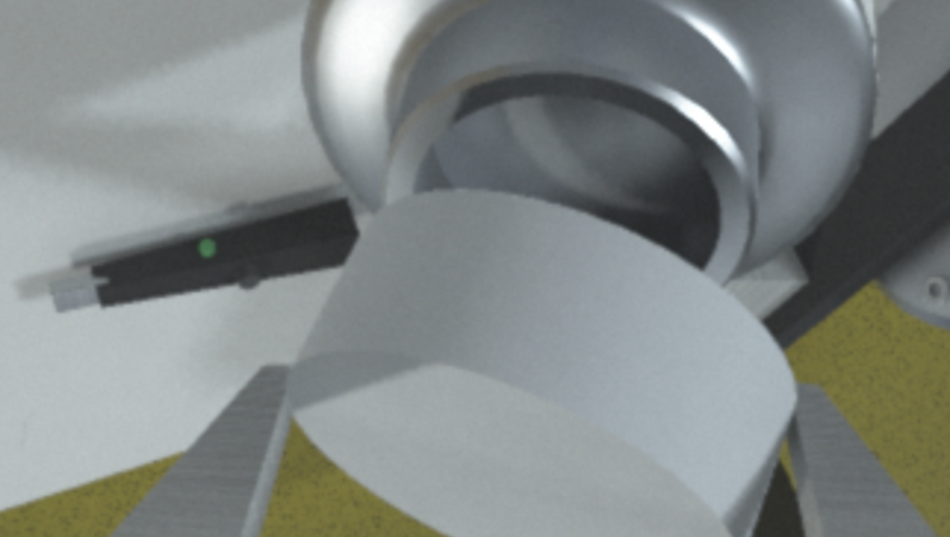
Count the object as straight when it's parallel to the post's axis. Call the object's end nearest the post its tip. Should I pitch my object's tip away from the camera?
Yes.
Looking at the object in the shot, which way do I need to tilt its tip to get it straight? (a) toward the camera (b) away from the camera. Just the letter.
b
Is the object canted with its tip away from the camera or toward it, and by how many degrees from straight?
Tip toward the camera, 14°
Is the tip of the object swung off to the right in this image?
Yes.
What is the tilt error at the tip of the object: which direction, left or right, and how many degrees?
Right, 14°
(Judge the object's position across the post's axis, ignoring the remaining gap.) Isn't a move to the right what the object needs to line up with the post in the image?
No
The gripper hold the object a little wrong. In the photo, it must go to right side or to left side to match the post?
Left side
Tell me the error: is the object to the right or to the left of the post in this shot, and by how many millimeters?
To the right, 3 millimeters
